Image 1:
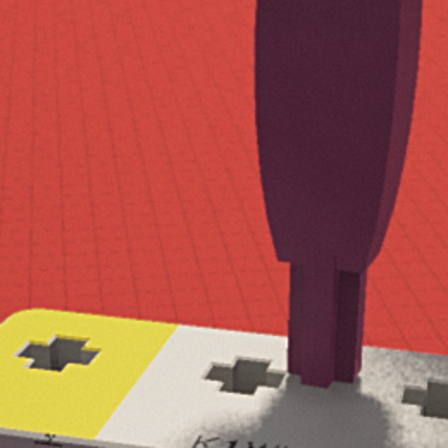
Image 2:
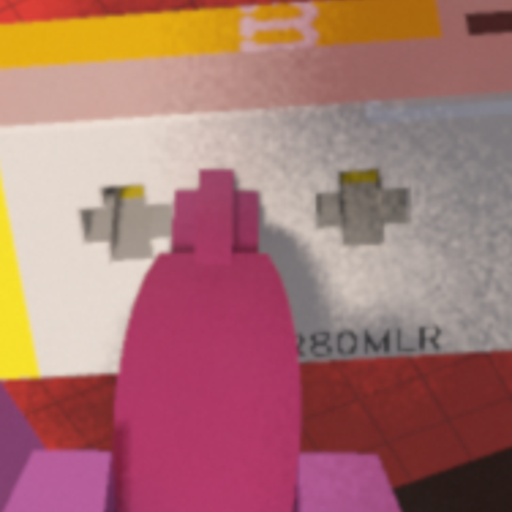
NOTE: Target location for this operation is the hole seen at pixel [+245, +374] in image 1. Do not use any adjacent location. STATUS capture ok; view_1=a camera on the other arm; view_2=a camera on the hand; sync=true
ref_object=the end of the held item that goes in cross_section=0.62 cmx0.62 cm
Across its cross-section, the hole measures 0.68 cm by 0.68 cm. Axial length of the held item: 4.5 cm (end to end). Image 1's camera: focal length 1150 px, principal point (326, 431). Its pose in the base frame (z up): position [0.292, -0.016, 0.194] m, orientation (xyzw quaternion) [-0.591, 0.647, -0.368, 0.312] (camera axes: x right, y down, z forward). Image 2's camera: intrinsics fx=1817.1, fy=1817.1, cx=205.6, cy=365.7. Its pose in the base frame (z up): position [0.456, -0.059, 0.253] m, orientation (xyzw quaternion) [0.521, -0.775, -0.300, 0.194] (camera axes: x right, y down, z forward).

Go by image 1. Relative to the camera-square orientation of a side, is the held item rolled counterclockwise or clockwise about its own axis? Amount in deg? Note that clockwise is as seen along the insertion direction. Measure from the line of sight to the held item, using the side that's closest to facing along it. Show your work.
Across its tip, its midline runs from (290, 368) to (357, 378)
Square to the camera, that would run from (289, 371) to (358, 375)
So it's rolled about 15° clockwise
Answer: 15 deg clockwise

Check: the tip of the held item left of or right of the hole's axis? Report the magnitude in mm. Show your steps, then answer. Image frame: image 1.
Tip at (323, 373), hole at (245, 374)
Gap along the axis ≈ 0.3 mm
Pushed straight in, it lands at (323, 375)
Its miss has a component of 78.8 px right
Scale that way ≈ 11.14 px/mm
Offset = 78.8 / 11.14 = 7.1 mm
Answer: 7.1 mm right

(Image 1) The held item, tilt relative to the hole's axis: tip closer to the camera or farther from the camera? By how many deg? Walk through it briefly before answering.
If it were straight, the held item would be seen about 63° from end-on
It's seen about 65° from end-on
Its rear end leans 65 - 63 = 2° farther from the camera, so its tip points closer to the camera
Answer: 2 deg closer

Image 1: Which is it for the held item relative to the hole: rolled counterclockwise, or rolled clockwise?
clockwise
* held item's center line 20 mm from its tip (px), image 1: (334, 151)
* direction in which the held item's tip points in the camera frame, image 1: [-0.04, 0.89, 0.46]
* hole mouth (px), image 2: (127, 225)
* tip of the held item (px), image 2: (216, 203)
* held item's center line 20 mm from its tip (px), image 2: (211, 364)
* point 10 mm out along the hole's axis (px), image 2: (120, 305)
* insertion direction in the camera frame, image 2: [0.02, -0.63, 0.78]
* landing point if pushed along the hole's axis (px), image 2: (216, 201)
